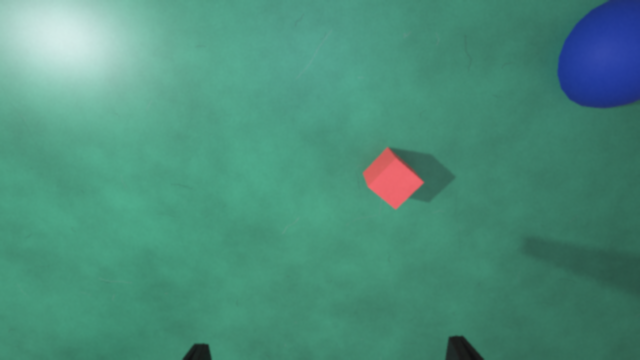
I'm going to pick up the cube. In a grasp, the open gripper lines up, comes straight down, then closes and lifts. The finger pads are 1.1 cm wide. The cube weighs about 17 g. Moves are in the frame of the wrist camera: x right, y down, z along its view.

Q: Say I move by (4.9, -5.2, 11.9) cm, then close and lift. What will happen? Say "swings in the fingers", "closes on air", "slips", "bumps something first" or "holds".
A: holds
